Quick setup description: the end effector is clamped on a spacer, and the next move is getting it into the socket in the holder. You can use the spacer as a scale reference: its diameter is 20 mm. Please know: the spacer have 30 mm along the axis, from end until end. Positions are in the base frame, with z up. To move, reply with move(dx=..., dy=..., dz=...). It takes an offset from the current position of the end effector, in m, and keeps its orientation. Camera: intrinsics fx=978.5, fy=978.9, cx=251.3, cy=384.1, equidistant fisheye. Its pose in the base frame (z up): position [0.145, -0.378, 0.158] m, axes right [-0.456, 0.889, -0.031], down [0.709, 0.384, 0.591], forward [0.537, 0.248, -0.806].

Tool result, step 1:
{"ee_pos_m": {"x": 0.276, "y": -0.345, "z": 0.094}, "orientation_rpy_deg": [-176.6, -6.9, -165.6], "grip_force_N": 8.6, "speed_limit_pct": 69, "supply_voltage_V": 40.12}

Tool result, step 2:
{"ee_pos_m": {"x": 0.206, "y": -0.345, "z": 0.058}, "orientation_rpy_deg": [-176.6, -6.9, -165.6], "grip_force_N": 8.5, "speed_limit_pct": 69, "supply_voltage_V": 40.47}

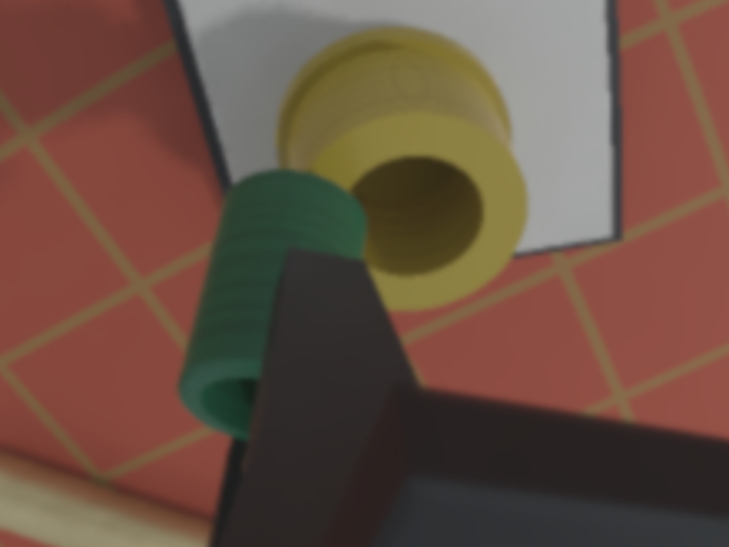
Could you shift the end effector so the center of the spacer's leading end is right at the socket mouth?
move(dx=-0.006, dy=0.016, dz=-0.006)
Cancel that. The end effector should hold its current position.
move(dx=0.000, dy=0.000, dz=0.000)
